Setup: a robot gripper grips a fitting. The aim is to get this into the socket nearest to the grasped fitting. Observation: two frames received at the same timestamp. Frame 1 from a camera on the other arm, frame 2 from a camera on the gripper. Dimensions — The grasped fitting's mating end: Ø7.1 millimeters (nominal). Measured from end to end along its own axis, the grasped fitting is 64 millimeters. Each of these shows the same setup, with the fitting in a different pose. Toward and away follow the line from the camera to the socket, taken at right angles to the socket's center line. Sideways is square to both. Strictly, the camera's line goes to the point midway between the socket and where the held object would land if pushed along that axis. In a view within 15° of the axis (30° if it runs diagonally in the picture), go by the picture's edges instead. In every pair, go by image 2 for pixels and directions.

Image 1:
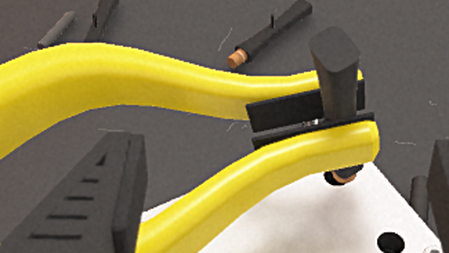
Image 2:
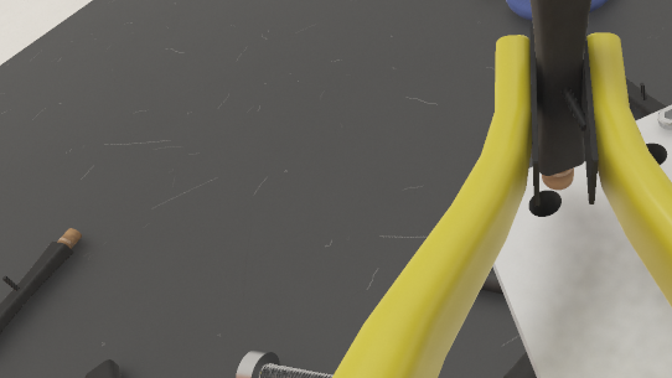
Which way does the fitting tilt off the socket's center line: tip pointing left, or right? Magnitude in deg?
Left, 10°

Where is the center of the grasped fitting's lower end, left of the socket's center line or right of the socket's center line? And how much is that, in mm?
Right, 4.5 mm

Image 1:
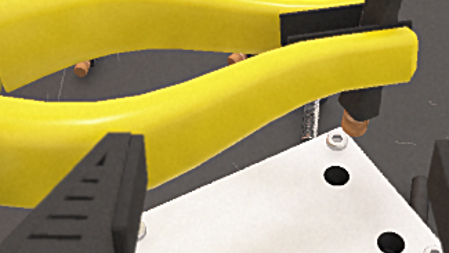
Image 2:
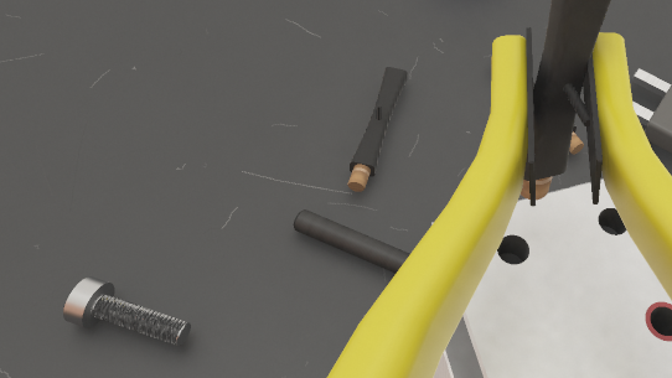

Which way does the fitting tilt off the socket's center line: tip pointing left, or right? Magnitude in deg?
Right, 1°

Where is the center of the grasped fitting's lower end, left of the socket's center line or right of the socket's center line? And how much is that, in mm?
Right, 0.3 mm

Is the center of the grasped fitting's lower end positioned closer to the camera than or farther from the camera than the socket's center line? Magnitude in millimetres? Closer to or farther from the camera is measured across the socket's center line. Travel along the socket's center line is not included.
Farther, 2.9 mm

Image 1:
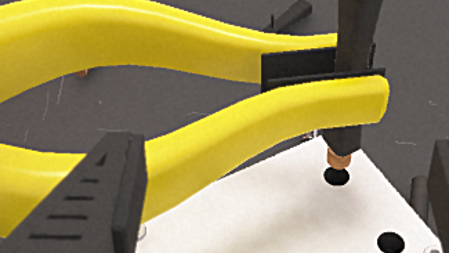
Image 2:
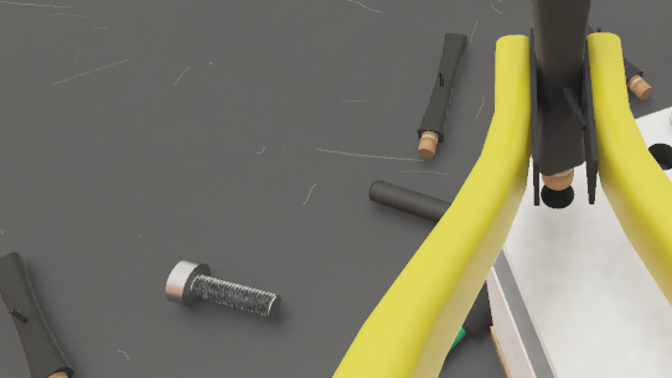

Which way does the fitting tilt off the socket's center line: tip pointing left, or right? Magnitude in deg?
0°

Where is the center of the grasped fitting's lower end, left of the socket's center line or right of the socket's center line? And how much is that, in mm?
0.0 mm

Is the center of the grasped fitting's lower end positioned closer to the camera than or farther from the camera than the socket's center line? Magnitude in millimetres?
0.0 mm

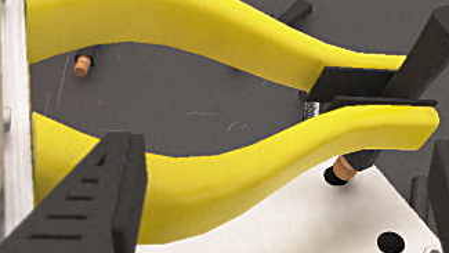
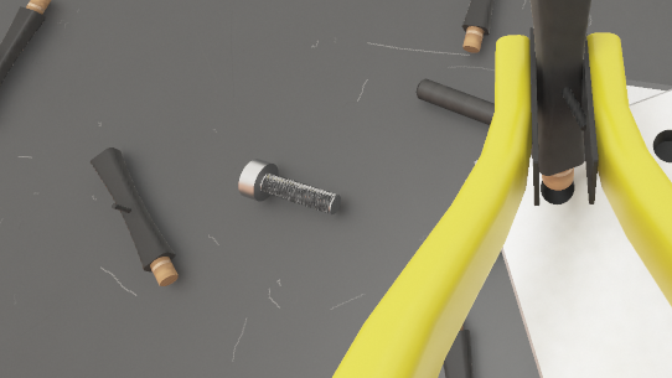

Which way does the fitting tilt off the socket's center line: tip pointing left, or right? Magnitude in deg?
Left, 14°

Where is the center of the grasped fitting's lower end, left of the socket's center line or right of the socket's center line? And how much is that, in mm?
Right, 1.1 mm

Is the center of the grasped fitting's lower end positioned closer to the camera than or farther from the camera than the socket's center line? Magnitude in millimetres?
Farther, 1.4 mm
